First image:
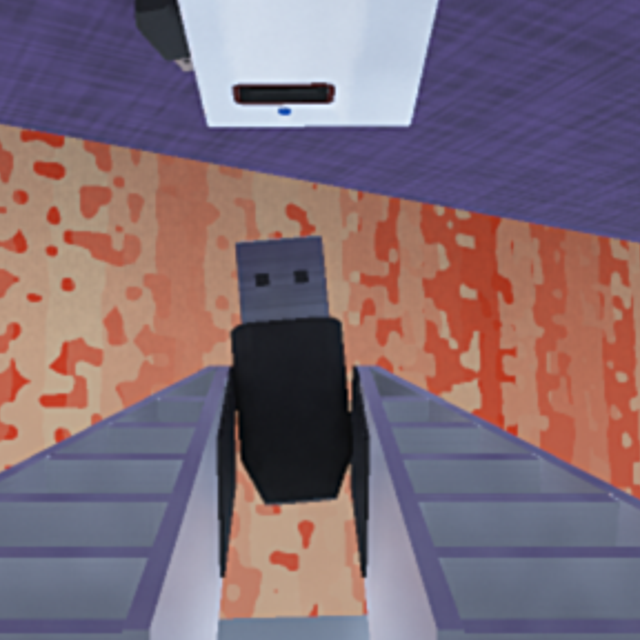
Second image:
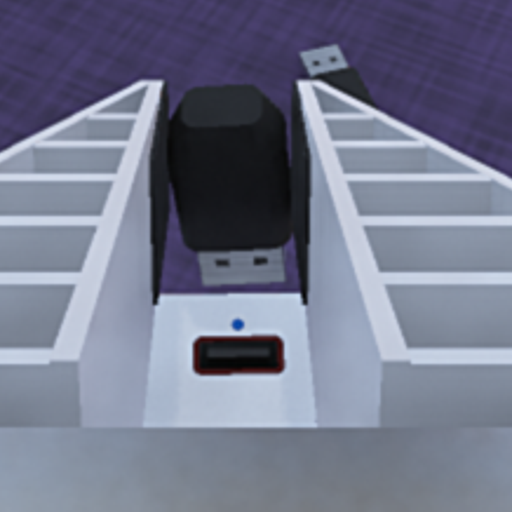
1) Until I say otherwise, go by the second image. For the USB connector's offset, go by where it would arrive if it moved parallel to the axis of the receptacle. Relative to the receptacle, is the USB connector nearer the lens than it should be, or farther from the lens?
Farther

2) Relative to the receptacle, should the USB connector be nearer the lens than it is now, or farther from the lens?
Nearer

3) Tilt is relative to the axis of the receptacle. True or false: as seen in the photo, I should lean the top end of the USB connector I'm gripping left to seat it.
False

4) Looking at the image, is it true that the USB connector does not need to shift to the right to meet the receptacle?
Yes
